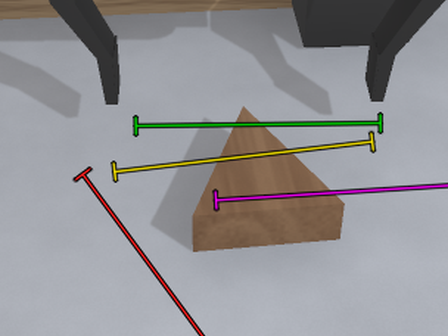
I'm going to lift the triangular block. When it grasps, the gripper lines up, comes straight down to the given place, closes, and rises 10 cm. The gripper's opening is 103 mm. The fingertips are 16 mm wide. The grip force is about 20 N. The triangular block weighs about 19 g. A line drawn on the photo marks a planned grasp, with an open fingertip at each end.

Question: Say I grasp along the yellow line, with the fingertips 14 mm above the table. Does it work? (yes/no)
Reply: yes
